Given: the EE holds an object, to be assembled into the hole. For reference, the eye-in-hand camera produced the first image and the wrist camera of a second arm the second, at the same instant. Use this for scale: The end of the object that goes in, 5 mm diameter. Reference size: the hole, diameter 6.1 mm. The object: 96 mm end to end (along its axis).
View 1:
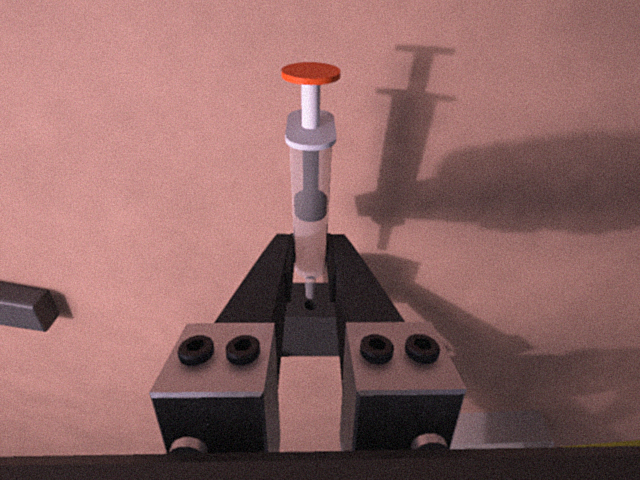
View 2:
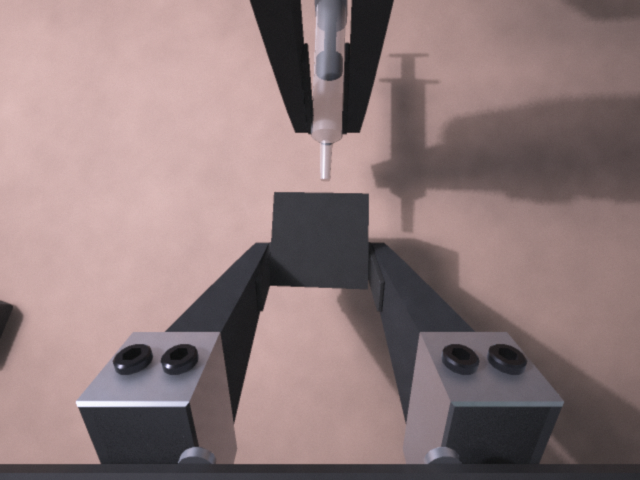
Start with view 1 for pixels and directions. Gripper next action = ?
It's lined up and straight, so push it straight in.
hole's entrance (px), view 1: (310, 304)
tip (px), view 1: (310, 295)
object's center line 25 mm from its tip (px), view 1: (310, 257)
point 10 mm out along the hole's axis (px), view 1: (310, 291)
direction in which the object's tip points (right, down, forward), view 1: [-0.02, 0.74, 0.67]
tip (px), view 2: (325, 180)
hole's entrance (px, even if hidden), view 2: (324, 197)
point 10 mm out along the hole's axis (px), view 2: (325, 174)
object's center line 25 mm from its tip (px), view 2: (327, 123)
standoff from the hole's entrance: 7.4 mm
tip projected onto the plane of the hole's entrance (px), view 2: (324, 197)
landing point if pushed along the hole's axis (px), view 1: (310, 304)
